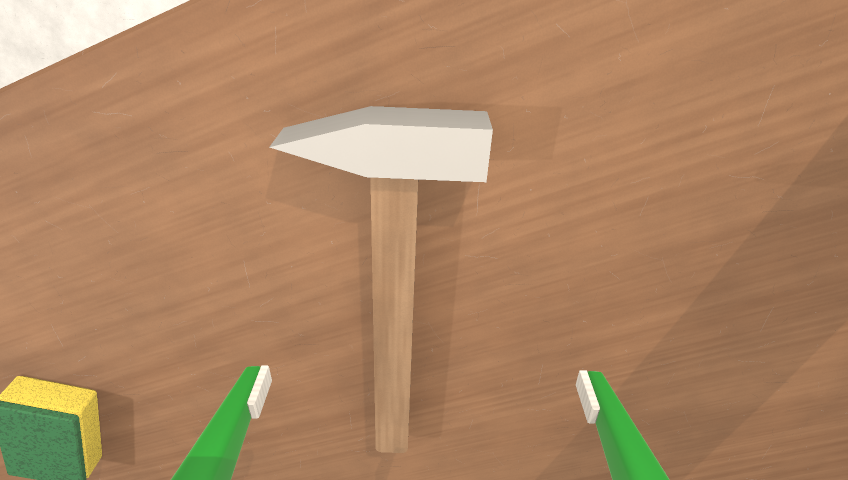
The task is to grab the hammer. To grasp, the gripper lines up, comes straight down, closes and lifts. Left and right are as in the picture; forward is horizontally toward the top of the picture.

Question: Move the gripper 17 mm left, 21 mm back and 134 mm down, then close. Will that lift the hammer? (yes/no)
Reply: yes
